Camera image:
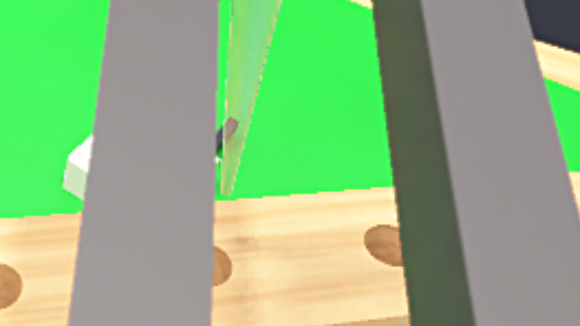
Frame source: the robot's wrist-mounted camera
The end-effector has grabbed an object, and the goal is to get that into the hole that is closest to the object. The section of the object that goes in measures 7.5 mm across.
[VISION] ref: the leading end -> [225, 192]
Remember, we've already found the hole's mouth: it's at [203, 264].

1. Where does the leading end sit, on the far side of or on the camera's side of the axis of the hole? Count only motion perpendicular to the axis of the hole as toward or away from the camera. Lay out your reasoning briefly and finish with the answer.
Leading end at [225, 192], hole at [203, 264]
Gap along the axis ≈ 9.7 mm
Pushed straight in, it lands at [213, 246]
Its miss has a component of 19.9 px away from the camera
Scale that way ≈ 5.46 px/mm
Offset = 19.9 / 5.46 = 3.6 mm
=> far side

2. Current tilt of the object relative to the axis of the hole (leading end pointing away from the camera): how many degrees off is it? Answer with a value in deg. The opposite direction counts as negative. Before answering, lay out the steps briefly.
If it were straight, the object would be seen about 49° from end-on
It's seen about 37° from end-on
Its rear end leans 49 - 37 = 12° towards the camera, so its leading end points away from the camera
=> +12

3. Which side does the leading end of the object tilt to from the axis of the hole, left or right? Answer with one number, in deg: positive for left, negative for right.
-2
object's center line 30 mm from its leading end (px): [250, 36]
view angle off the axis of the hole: 46 degrees
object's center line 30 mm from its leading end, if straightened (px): [267, 5]
